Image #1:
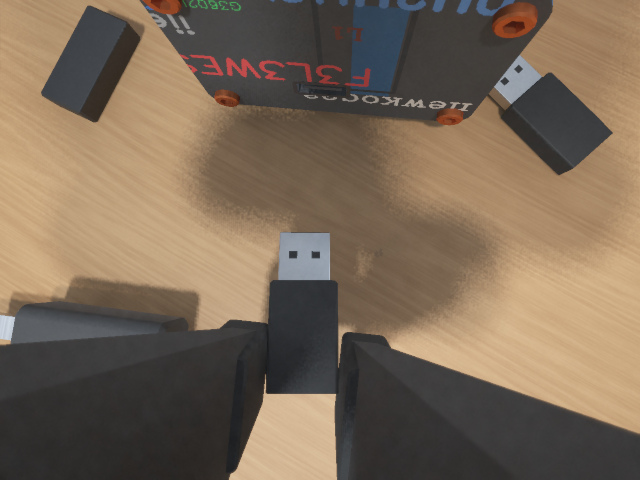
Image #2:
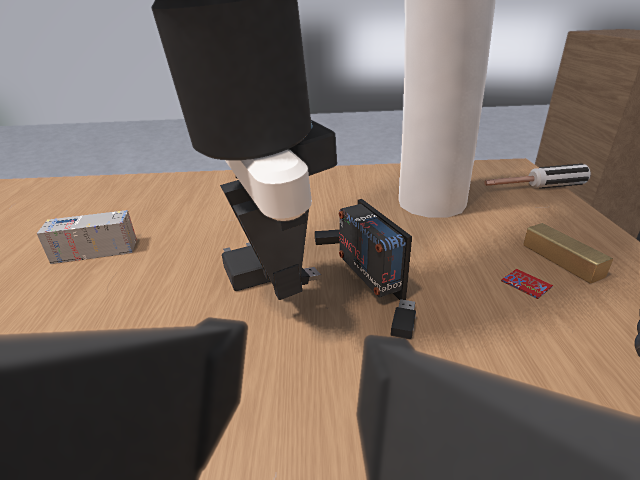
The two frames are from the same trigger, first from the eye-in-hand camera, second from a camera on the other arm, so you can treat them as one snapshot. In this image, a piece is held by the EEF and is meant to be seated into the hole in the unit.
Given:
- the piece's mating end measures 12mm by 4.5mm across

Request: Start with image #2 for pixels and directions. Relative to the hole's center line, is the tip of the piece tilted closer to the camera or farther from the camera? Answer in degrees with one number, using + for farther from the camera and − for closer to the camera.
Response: 13
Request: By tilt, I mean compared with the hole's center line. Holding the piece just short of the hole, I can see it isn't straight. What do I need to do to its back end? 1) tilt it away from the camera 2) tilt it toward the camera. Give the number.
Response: 1
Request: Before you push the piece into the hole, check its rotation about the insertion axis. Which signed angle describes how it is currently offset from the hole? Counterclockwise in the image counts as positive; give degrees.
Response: -3°
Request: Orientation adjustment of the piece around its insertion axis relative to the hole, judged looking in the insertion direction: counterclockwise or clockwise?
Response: counterclockwise
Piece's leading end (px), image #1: (305, 234)
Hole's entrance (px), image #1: (321, 89)
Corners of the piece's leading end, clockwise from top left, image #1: (279, 231), (330, 231), (329, 237), (281, 237)
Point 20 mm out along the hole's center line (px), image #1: (312, 167)
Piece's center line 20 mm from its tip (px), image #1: (303, 318)
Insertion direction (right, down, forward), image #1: [0.11, -0.99, 0.08]
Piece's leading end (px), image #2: (317, 272)
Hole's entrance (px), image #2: (356, 261)
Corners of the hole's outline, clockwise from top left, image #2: (353, 255), (360, 262), (360, 267), (353, 260)
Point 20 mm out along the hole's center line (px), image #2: (335, 267)
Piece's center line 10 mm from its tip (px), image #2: (306, 274)
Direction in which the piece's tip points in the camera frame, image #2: [0.84, -0.10, 0.54]
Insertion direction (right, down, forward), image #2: [0.91, -0.24, 0.34]
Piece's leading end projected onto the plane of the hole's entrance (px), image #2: (356, 261)
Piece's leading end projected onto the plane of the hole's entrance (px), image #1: (321, 89)
